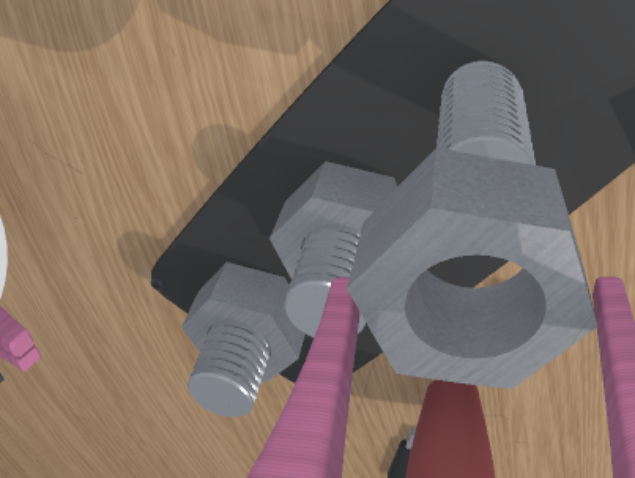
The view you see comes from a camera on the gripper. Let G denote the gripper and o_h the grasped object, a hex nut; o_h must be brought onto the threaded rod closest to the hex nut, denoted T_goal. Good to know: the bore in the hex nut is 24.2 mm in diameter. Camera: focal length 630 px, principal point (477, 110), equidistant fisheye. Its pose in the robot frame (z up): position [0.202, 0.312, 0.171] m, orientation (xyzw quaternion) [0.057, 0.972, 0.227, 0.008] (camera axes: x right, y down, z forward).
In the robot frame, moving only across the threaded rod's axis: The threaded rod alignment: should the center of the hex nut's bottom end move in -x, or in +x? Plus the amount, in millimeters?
-x, 2.6 mm
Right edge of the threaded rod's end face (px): (533, 180)
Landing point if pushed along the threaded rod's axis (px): (473, 180)
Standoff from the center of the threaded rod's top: 22.4 mm
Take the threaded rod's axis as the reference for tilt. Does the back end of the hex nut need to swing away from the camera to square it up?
Yes
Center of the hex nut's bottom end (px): (474, 241)
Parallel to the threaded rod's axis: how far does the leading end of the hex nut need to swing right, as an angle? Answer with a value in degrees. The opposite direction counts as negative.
0
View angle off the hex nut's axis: 36°
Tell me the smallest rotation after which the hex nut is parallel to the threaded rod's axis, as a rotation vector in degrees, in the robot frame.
[-2, 0, 0]
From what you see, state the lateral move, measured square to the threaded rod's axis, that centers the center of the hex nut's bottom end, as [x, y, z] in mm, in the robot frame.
[-2.6, 0.7, 0.0]
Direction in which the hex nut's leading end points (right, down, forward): [-0.01, -0.41, 0.91]
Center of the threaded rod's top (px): (485, 181)
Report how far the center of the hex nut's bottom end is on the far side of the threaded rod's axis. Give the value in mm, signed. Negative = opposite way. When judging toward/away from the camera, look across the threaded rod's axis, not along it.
-0.5
